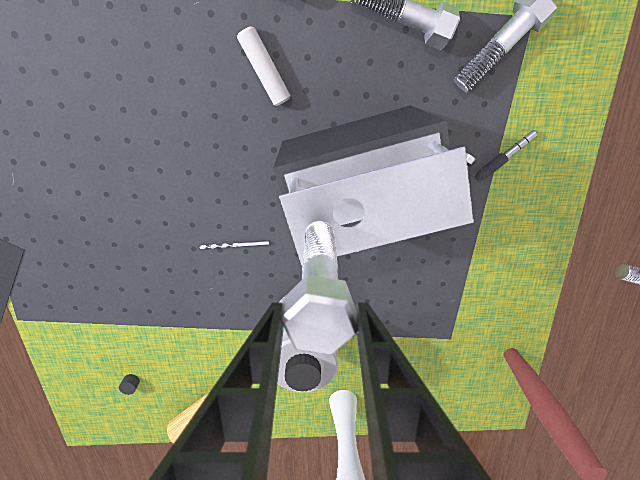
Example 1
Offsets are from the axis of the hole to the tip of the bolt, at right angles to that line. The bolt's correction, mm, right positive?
16.7 mm
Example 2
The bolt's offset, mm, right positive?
-16.7 mm
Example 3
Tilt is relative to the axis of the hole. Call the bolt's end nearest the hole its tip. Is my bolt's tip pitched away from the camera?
No.
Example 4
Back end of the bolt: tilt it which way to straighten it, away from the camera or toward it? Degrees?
Toward the camera, 2.4°
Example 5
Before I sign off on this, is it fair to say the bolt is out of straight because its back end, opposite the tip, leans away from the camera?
Yes
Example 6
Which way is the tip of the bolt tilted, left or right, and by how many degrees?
Right, 1.6 degrees
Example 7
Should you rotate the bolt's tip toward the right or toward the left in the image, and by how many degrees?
Toward the left, 1.6°
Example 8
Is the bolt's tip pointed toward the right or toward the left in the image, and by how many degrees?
Toward the right, 1.6°
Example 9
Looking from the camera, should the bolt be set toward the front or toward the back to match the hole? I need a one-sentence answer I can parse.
It should be set toward the front.
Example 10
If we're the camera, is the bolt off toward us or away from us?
away from us
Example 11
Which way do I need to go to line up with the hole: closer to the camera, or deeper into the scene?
Closer to the camera.
